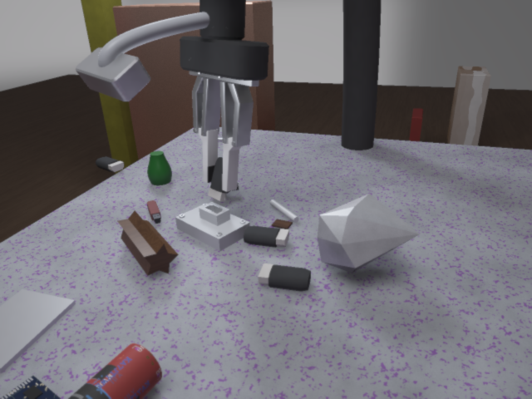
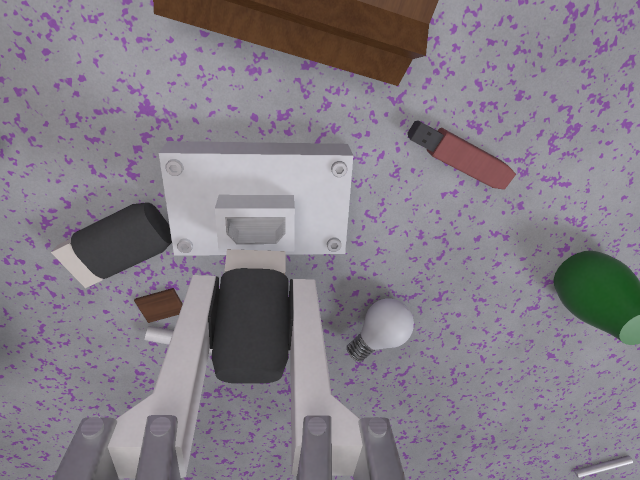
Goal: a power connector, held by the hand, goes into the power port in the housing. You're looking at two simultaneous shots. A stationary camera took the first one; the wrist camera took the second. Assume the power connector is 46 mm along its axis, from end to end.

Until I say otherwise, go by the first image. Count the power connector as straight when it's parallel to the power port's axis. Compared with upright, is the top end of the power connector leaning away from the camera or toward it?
away
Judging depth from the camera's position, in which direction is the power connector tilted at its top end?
Away from the camera's position
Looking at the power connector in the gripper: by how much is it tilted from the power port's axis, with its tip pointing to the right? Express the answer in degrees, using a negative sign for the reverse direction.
-18
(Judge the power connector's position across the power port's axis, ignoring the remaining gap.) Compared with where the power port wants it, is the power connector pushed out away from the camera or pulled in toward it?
Pushed out
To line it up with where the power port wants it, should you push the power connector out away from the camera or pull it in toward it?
Pull in
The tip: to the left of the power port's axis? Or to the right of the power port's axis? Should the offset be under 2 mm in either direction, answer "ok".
right
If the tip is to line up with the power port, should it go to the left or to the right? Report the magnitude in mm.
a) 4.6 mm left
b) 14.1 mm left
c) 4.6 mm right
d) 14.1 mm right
a
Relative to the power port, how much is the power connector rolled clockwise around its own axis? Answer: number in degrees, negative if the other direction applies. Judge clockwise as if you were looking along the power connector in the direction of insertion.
3
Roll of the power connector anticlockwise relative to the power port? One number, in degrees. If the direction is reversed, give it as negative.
-3
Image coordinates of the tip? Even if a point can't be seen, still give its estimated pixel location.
[217, 198]
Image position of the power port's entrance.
[214, 208]
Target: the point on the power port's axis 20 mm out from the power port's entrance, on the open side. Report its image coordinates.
[212, 192]
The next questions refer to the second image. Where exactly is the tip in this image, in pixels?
[256, 258]
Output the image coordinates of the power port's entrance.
[255, 230]
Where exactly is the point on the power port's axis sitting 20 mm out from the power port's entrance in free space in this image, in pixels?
[253, 257]
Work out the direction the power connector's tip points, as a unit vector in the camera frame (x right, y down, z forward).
[-0.04, -0.78, 0.62]
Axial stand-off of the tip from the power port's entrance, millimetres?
10.4 mm
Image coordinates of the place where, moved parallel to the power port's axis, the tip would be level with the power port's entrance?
[257, 244]
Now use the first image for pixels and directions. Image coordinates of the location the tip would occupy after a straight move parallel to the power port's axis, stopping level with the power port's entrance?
[218, 206]
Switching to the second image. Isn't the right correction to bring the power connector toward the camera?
Yes
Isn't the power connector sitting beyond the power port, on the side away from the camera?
Yes
